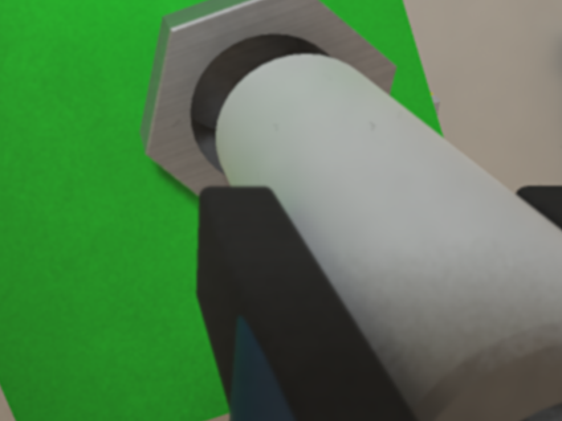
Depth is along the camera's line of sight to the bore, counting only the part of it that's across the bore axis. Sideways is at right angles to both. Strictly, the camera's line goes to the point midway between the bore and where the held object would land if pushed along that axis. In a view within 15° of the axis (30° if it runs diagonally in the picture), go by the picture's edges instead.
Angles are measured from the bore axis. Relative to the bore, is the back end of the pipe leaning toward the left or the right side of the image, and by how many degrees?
Toward the left side, 2 degrees
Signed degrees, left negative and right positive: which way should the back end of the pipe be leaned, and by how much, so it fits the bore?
+2°
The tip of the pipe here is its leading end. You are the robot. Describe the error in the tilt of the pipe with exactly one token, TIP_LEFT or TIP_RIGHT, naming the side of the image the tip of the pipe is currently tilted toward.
TIP_RIGHT
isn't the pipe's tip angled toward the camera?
yes
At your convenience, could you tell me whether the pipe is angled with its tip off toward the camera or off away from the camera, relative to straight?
Toward
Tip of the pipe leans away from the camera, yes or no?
No
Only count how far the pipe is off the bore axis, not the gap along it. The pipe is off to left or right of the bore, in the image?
Right
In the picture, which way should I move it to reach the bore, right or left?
left
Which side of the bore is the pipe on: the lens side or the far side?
the far side
